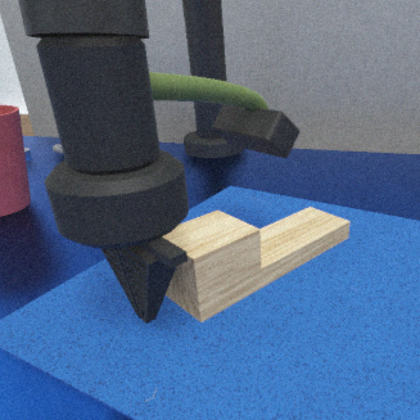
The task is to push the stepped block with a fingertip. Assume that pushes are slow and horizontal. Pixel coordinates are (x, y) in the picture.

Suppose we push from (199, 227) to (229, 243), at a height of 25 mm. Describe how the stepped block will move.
It slides, and turns counterclockwise by about 15° (seen from above).
